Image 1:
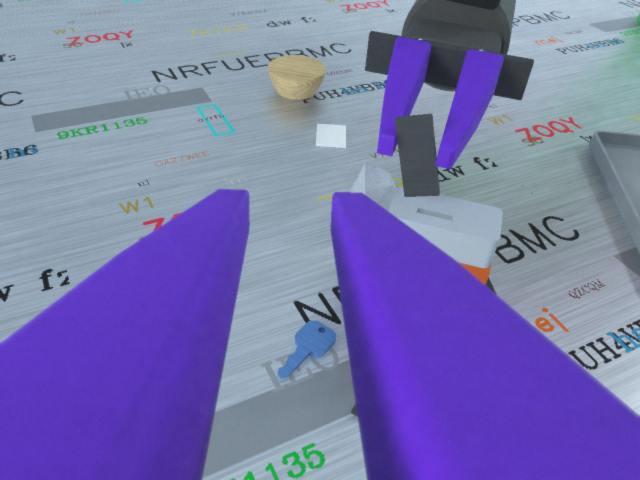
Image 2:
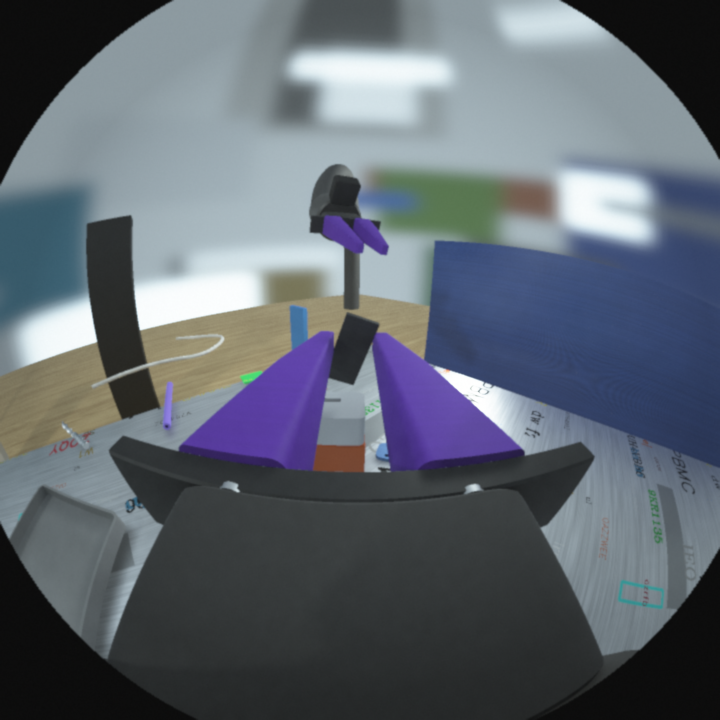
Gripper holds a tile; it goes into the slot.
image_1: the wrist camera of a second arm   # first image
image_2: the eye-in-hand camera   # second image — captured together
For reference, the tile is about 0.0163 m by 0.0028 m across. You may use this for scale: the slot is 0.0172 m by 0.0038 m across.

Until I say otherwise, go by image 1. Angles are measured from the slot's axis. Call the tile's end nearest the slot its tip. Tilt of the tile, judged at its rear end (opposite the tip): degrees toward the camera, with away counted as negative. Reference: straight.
-11.2°
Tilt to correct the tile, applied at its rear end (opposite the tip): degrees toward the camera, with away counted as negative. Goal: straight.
11.2°
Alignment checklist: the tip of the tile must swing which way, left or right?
left
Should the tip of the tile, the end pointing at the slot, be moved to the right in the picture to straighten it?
No
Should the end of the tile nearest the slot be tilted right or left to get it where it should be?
left
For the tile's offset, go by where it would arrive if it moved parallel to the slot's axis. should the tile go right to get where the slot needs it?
yes
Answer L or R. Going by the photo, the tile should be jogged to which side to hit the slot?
R
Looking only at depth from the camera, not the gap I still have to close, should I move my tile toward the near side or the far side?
Toward the far side.
